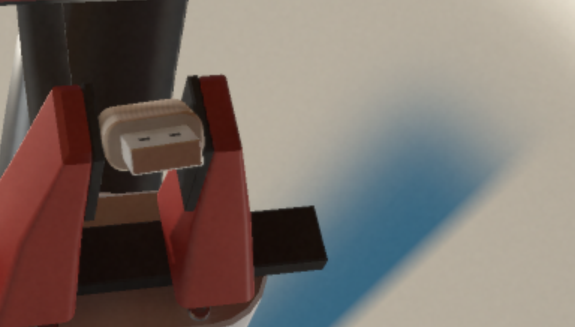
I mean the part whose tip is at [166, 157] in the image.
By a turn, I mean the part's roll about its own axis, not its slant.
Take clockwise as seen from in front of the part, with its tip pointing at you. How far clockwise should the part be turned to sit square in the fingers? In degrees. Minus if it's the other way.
4

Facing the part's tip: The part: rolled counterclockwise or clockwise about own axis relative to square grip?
Counterclockwise
